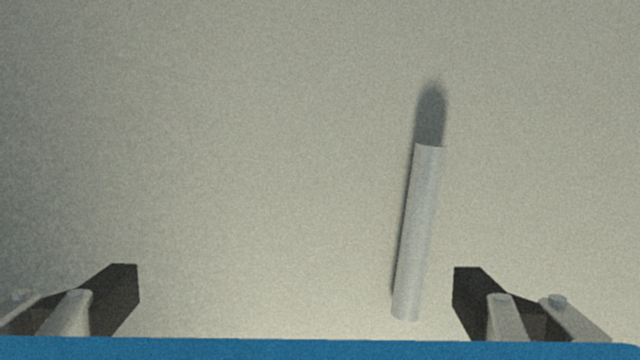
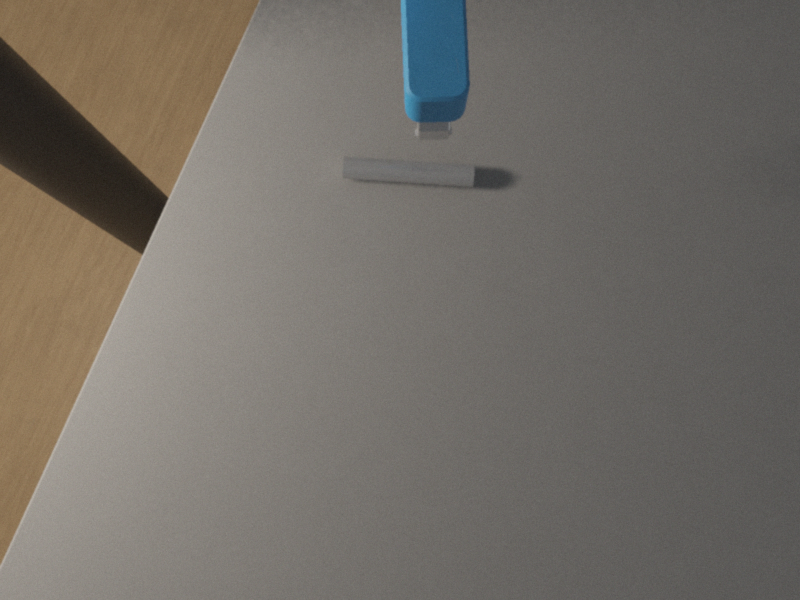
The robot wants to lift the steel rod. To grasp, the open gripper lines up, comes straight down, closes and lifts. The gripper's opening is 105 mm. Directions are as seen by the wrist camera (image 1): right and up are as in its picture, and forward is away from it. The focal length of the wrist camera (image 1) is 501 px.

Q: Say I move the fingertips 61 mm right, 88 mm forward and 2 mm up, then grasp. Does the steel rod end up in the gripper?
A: No.
